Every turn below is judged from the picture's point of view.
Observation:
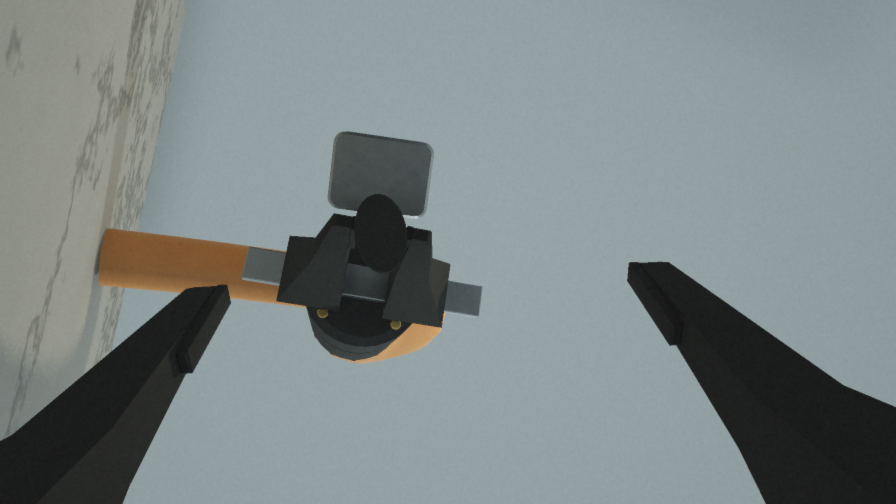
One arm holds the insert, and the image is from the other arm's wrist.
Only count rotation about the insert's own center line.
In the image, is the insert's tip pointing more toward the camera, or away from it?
toward
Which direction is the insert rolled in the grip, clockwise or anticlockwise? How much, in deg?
anticlockwise, 18°
